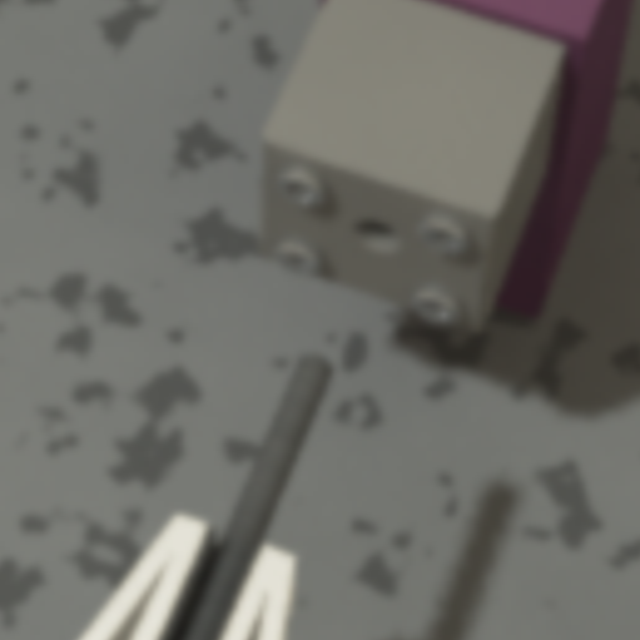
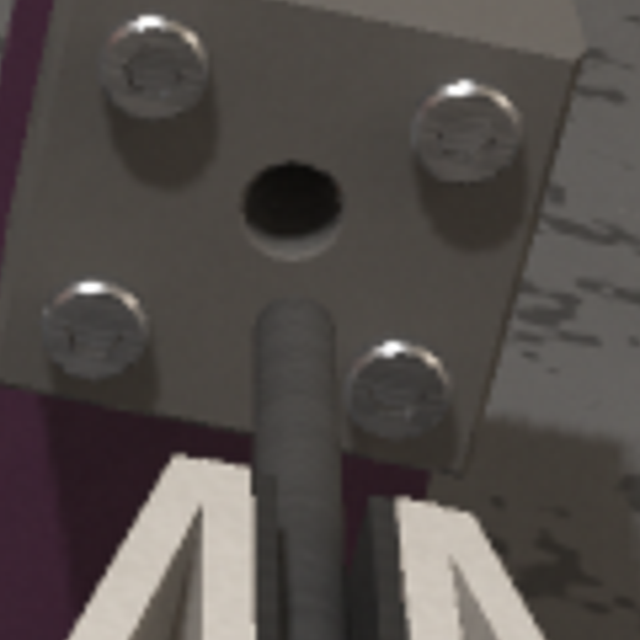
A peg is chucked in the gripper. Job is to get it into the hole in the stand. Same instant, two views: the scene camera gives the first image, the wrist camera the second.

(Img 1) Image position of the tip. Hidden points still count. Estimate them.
(317, 362)
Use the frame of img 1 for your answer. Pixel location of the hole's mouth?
(378, 236)
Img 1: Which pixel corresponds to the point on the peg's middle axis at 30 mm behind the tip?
(214, 604)
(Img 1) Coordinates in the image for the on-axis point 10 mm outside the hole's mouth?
(347, 307)
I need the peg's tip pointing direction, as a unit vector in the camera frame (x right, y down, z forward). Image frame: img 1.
[0.34, -0.73, 0.59]
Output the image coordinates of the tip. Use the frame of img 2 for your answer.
(294, 328)
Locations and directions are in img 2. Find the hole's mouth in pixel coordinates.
(292, 210)
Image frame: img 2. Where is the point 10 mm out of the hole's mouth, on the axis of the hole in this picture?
(294, 285)
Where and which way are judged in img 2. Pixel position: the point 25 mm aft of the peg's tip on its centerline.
(299, 586)
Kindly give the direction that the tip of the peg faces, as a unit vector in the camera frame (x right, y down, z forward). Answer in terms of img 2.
[0.01, -0.43, 0.90]
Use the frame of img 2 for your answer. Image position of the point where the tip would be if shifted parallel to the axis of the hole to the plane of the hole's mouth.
(289, 187)
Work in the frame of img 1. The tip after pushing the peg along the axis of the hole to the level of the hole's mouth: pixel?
(375, 229)
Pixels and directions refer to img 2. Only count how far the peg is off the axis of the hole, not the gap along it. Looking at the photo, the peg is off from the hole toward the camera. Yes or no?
Yes
